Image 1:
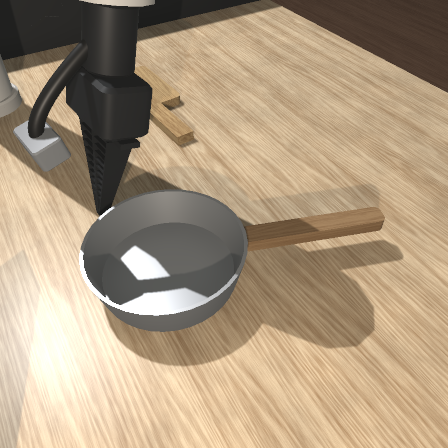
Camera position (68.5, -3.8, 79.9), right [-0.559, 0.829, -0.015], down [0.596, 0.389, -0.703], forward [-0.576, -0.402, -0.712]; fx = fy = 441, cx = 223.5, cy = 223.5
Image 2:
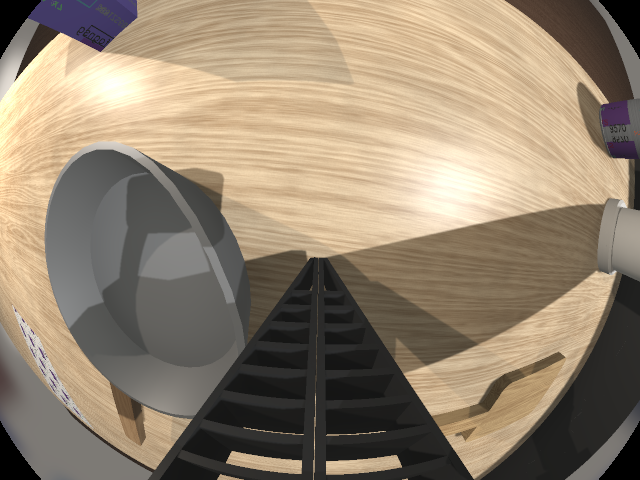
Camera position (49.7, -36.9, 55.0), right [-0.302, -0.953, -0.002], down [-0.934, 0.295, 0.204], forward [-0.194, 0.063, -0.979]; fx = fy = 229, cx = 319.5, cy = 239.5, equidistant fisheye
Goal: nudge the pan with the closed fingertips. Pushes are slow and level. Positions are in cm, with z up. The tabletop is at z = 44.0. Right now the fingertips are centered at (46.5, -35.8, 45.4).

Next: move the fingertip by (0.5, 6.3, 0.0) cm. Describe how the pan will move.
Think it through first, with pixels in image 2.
The push goes from (318, 268) to (198, 291).
In image 2, it goes mostly left.
The center of mass is at (136, 302).
The push's line passes through the center of mass.
Pushing left, through the center of mass, slides it with almost no turn.
Answer: It slides along with almost no turn.

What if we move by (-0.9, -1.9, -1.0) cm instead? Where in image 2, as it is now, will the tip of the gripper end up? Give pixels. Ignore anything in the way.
(360, 267)
